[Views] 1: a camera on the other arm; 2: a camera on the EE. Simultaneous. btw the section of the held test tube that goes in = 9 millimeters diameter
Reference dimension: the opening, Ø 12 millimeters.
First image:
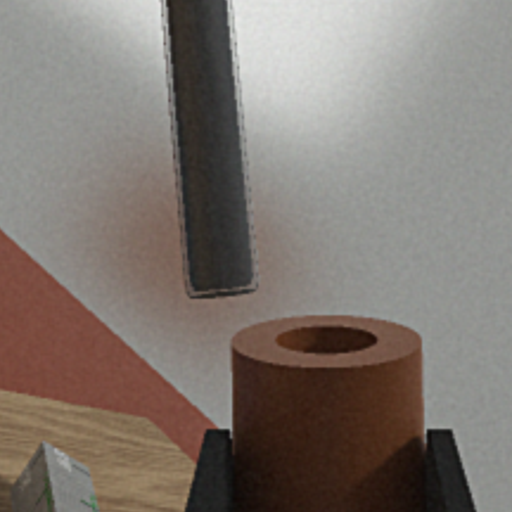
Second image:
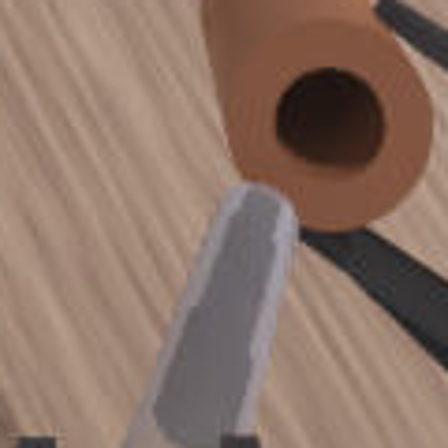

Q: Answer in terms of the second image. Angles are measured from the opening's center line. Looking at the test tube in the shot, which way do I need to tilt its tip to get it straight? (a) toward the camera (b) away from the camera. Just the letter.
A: a

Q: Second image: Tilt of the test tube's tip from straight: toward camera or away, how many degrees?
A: Away, 3.1°

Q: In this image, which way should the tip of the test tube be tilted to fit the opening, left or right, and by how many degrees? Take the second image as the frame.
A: Left, 9.1 degrees

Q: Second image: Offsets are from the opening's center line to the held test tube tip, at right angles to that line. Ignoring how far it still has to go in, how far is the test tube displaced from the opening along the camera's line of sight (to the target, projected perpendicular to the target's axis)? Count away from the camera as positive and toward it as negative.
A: +5.9 mm

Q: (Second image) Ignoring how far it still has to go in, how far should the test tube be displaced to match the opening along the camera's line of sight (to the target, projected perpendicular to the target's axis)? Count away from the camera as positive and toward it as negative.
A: -5.9 mm

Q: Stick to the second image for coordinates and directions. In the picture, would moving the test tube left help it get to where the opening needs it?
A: No

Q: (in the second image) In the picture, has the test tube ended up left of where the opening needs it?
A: Yes

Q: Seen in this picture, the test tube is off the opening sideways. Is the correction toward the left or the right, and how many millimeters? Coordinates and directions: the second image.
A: Toward the right, 10.9 mm
